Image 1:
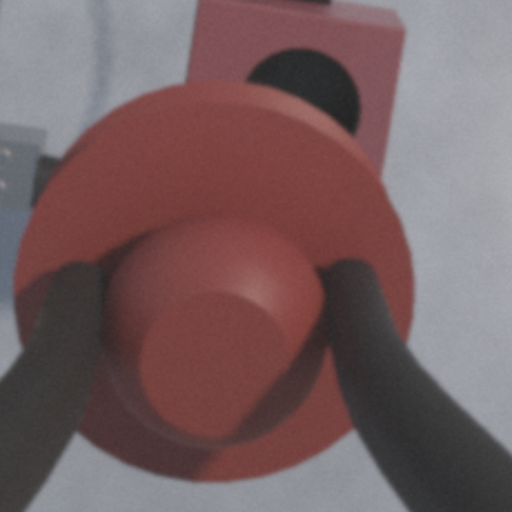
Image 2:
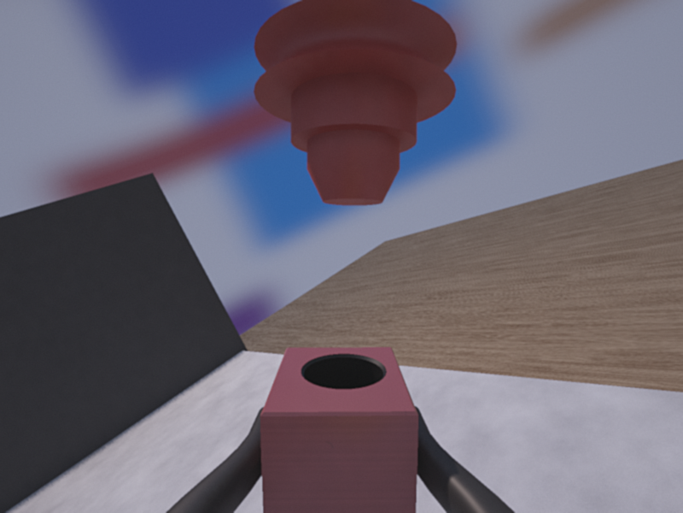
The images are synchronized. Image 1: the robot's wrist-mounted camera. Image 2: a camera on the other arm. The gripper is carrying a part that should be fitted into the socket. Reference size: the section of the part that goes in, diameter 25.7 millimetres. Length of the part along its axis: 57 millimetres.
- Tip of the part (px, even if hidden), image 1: [215, 189]
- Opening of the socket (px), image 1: [299, 108]
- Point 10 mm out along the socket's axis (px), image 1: [299, 120]
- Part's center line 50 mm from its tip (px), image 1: [215, 336]
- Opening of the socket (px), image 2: [343, 369]
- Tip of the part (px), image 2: [352, 202]
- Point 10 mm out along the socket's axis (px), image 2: [343, 340]
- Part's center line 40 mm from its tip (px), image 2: [354, 56]
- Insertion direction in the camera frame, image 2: [0.00, 0.99, 0.12]
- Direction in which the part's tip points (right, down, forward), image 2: [-0.01, 1.00, 0.03]
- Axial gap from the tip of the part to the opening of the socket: 54.8 mm
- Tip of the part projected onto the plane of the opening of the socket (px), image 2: [352, 389]
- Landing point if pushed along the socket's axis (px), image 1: [236, 108]

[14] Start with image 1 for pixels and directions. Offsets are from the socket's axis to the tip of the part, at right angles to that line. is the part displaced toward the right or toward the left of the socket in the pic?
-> toward the left

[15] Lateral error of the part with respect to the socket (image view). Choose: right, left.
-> Left

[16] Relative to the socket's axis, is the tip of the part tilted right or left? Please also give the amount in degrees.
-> Left, 5°

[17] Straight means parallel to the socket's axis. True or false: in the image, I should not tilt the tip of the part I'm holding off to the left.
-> True

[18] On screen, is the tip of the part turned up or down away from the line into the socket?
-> up

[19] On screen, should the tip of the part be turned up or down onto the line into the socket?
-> down

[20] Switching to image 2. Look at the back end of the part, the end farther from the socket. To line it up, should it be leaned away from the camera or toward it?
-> Toward it

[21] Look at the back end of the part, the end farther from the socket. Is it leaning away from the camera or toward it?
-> Away
